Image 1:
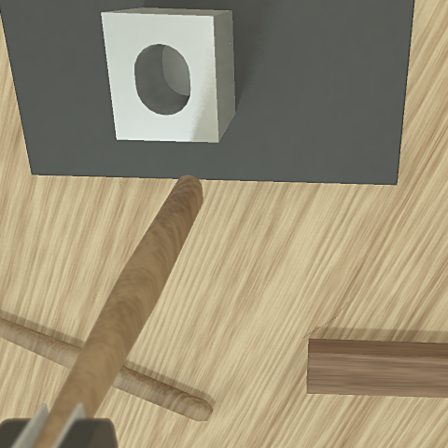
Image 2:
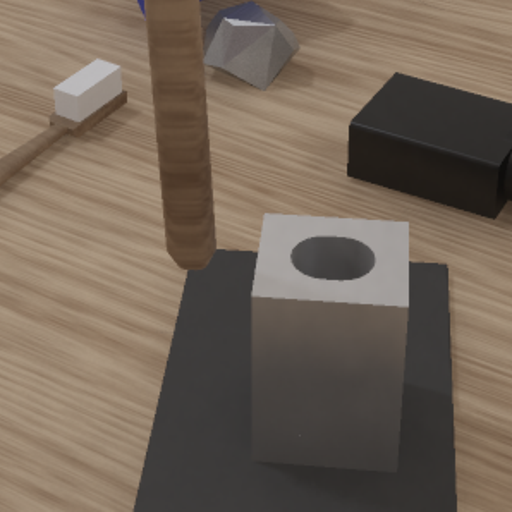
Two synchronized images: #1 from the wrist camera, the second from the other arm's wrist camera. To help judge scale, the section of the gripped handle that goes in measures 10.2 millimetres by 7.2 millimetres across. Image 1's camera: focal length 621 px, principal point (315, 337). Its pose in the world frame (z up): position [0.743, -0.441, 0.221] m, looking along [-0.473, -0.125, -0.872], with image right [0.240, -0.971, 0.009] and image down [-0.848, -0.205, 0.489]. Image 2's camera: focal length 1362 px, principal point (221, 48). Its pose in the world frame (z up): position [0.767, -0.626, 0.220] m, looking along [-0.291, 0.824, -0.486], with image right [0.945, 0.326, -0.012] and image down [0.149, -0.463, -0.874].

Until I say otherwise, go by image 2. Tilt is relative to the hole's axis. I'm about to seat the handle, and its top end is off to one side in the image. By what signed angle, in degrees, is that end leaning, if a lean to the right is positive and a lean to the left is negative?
-2°

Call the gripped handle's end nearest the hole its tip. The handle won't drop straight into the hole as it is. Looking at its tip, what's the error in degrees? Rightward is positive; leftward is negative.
+2°

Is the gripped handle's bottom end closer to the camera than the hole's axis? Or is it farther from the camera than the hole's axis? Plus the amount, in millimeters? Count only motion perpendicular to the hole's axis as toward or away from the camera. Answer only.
closer, 3.4 mm

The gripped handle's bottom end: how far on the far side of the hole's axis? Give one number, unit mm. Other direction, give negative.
-3.4

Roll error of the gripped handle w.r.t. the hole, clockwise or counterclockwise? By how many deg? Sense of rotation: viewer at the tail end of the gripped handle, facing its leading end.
counterclockwise, 2°

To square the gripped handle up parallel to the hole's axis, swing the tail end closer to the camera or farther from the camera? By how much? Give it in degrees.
closer, 1°
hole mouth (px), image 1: (162, 80)
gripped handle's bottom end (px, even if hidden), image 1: (192, 188)
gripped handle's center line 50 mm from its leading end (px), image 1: (151, 264)
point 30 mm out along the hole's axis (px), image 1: (134, 98)
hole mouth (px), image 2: (332, 257)
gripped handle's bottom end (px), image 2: (192, 263)
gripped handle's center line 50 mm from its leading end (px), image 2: (175, 45)
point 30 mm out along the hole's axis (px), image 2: (337, 133)
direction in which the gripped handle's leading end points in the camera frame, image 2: [0.05, 0.88, 0.47]
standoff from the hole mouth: 0.9 mm
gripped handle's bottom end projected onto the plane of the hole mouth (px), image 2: (192, 267)
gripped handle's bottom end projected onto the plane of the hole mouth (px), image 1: (192, 187)
